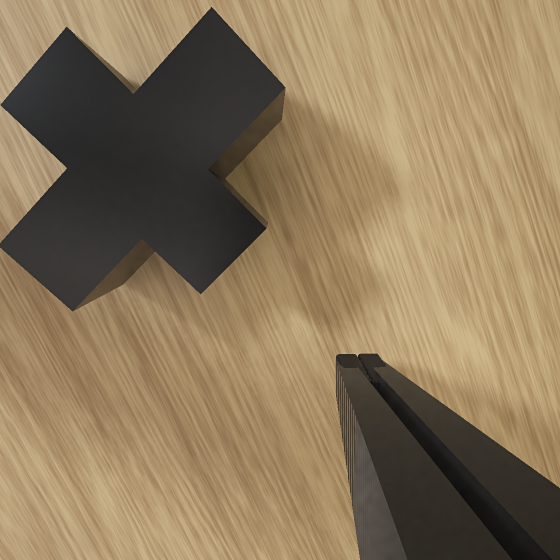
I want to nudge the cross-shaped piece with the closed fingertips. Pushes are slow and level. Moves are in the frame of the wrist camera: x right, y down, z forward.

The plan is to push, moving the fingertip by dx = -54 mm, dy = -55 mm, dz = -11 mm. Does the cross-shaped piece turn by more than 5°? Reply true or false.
false

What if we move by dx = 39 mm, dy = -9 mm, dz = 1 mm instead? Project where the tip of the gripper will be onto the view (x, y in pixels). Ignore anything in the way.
(481, 343)

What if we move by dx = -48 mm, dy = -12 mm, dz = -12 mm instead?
(193, 340)

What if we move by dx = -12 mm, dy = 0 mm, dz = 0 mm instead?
(318, 372)

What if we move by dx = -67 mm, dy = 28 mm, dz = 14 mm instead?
(155, 443)

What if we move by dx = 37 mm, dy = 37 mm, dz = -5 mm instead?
(482, 499)

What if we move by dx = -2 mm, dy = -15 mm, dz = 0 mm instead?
(349, 325)
